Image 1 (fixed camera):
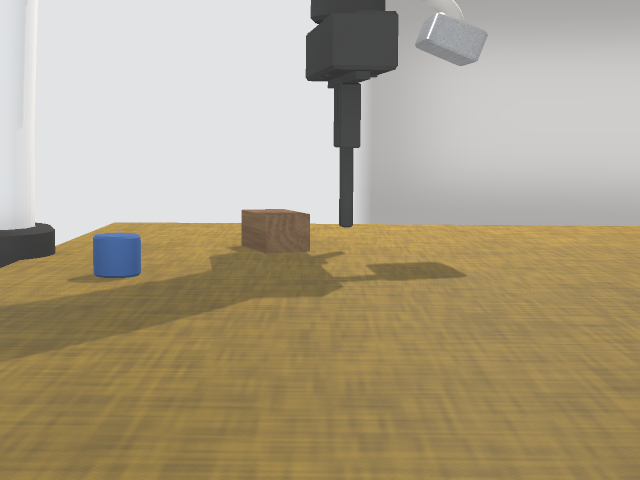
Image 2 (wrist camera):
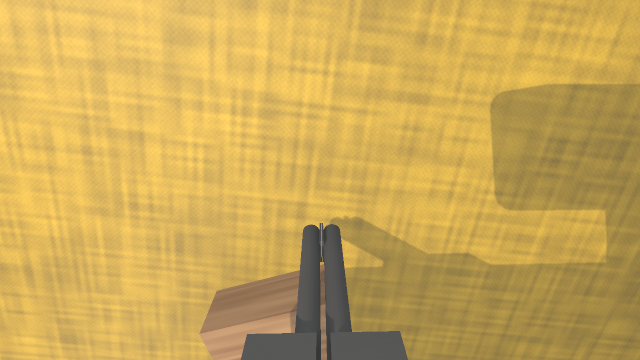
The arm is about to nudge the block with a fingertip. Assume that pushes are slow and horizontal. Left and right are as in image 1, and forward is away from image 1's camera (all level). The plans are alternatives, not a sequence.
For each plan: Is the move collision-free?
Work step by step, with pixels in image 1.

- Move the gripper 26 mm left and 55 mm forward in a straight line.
Path of the gripper's tip: (345, 226) to (312, 220)
Height above the table: 19 mm to 19 mm
Nothing is in the way.
Answer: Yes.

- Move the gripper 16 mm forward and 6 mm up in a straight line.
Path of the gripper's tip: (345, 226) to (345, 217)
Height above the table: 19 mm to 24 mm
Nothing is in the way.
Answer: Yes.
